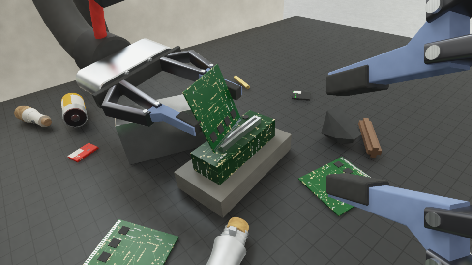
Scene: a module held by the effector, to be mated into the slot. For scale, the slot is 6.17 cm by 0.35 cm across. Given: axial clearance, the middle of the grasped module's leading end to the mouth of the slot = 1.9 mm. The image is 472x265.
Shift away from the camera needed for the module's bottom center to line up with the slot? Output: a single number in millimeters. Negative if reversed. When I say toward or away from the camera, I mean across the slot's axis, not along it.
+11.1
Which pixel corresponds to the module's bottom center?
[228, 135]
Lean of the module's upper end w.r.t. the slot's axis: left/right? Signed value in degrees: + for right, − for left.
-18.1
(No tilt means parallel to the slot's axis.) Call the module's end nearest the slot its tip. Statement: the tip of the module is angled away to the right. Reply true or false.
true
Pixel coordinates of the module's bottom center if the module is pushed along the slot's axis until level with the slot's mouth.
[228, 137]
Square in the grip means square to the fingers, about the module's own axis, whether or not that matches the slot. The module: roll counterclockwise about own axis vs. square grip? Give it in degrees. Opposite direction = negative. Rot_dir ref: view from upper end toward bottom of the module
+9.3
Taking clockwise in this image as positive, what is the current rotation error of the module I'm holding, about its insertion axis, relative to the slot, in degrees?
-11.3°
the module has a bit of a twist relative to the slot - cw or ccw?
ccw
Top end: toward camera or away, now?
away
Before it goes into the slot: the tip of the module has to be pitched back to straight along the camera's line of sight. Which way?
Away from the lens
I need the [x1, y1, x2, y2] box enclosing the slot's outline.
[219, 117, 257, 145]
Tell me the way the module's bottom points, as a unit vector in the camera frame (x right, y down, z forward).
[0.36, 0.81, 0.46]
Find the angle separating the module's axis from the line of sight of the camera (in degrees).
62.8°
